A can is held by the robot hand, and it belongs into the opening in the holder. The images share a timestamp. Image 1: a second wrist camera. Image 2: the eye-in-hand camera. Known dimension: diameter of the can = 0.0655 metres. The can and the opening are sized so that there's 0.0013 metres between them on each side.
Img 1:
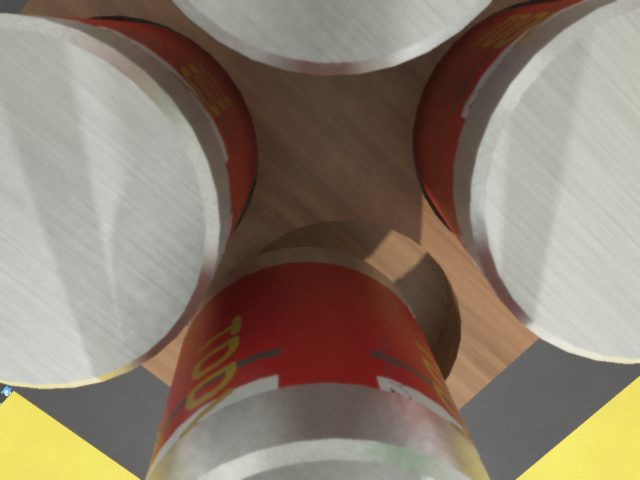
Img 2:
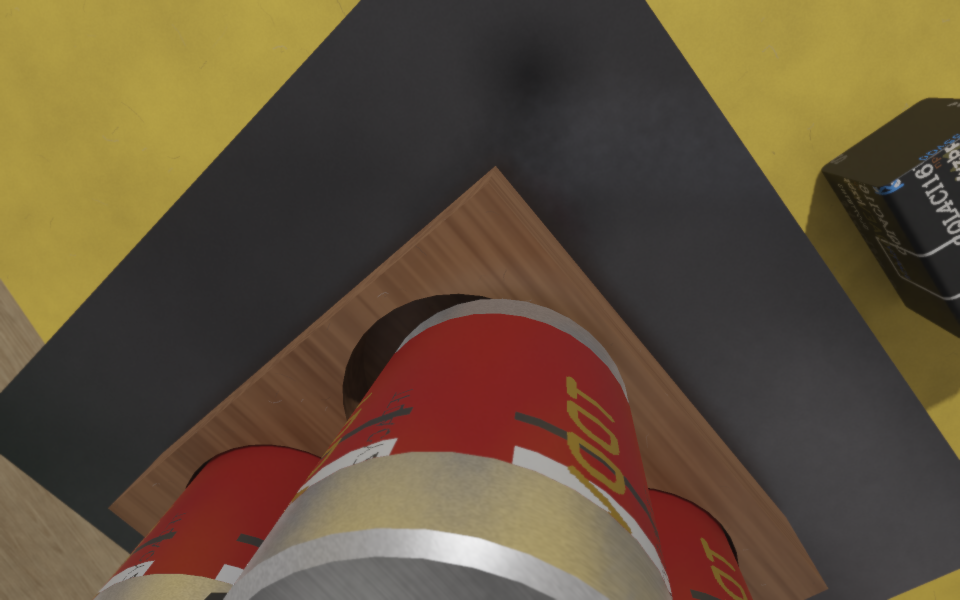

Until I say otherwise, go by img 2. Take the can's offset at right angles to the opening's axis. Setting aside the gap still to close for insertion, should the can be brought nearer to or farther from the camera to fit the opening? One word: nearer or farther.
farther
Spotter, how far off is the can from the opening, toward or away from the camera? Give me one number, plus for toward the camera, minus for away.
+3.6 mm
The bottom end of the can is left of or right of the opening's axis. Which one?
Right
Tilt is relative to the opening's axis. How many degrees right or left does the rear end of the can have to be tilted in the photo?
3.8° right.
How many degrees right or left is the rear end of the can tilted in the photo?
3.8° left.
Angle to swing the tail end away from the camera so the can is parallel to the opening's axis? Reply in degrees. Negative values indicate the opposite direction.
+2.0
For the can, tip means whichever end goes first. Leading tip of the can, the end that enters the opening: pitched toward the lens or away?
Away
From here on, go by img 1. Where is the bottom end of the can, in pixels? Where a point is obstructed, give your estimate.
(302,353)
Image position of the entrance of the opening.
(342,335)
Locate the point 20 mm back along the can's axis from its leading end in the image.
(306,394)
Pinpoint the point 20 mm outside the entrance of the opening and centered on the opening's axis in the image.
(344,370)
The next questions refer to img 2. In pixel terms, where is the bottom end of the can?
(502,411)
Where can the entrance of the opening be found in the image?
(462,407)
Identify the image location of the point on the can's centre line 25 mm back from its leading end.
(491,469)
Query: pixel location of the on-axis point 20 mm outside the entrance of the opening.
(452,453)
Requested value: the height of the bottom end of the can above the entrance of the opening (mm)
4.4
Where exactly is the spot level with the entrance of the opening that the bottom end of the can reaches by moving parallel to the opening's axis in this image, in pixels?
(503,402)
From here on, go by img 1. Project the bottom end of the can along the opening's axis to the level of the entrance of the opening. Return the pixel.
(303,346)
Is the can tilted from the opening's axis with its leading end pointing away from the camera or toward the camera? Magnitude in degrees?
2.1° toward
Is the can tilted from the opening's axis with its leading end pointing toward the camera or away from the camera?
Toward
